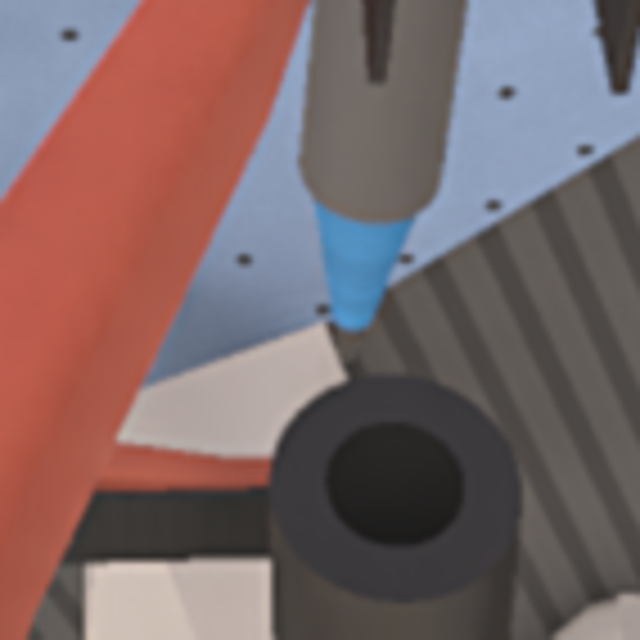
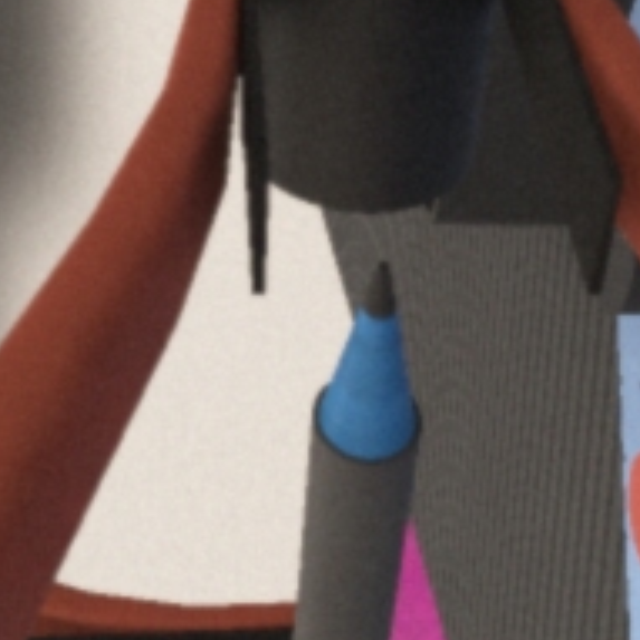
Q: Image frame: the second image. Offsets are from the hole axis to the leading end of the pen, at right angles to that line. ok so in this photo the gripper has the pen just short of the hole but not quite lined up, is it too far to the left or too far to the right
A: too far to the right

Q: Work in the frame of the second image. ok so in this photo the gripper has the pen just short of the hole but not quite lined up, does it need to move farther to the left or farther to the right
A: farther to the left

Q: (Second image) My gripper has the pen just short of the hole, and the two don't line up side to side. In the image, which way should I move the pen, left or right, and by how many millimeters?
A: Left, 3.1 mm

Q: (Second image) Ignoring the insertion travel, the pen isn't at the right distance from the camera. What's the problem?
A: It's too close to the camera.

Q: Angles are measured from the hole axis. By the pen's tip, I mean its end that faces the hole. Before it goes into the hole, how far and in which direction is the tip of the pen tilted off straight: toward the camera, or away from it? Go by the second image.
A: 4° toward the camera

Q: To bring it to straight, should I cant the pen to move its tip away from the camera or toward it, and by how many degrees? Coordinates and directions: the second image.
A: Tip away from the camera, 4°

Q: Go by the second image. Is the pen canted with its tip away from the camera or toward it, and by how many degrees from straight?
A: Tip toward the camera, 4°
